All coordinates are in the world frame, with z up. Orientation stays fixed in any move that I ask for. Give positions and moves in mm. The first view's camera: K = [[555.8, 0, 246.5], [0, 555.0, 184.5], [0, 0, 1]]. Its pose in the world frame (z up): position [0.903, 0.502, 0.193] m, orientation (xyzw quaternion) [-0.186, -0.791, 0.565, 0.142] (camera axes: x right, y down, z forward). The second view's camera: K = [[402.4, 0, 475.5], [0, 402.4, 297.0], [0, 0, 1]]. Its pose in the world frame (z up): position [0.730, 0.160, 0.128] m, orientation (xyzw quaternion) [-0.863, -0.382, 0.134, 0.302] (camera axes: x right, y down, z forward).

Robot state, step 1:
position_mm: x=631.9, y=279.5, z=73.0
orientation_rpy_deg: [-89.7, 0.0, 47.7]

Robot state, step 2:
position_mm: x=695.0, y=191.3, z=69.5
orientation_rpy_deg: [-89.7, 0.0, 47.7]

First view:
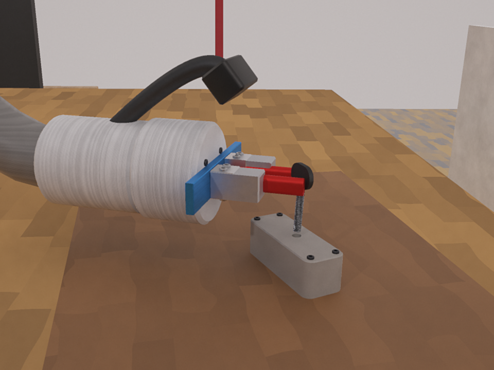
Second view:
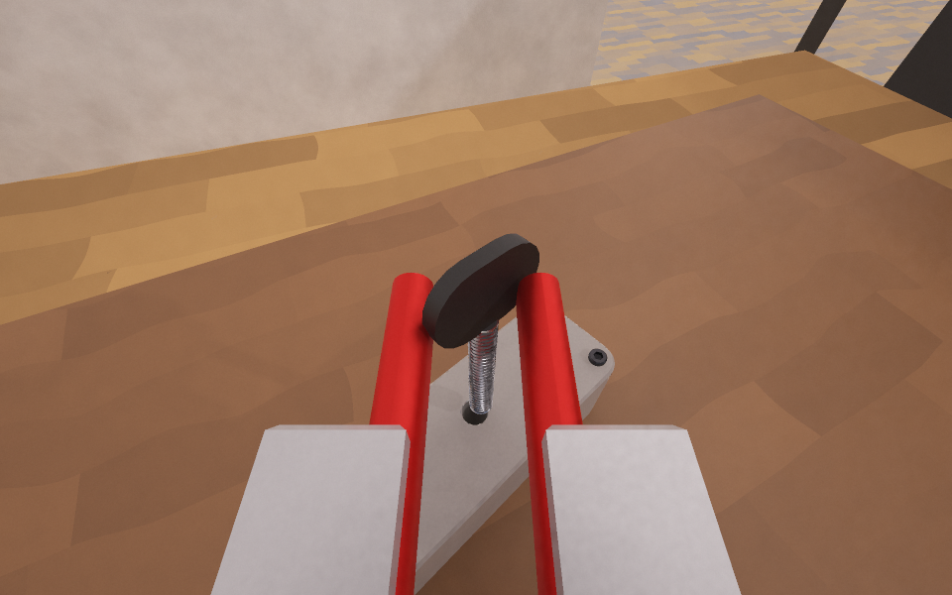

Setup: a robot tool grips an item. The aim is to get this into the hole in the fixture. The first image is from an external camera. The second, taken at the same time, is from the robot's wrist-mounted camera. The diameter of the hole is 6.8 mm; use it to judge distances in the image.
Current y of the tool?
191.3
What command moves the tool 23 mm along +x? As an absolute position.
x=718.0, y=191.3, z=69.5
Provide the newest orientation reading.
[-89.7, 0.0, 47.7]
